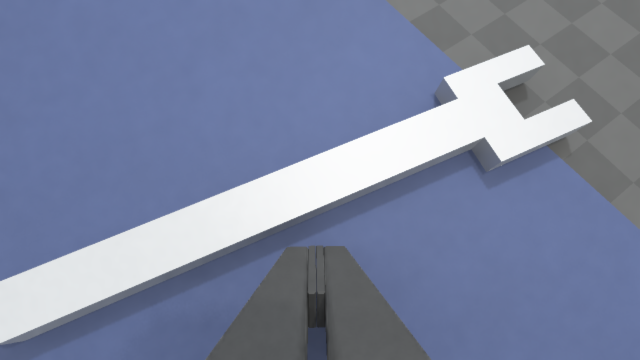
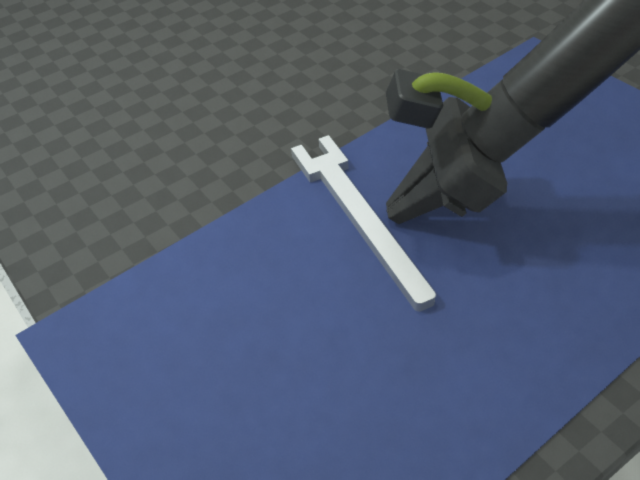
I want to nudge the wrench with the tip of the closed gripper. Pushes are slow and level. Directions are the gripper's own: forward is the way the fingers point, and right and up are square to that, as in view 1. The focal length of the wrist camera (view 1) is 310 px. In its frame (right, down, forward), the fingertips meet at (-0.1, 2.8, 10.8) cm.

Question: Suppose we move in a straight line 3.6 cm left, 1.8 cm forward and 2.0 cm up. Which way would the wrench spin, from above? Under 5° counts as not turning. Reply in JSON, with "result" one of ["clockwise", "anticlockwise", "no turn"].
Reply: {"result": "clockwise"}

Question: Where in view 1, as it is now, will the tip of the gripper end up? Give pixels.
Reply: (219, 189)
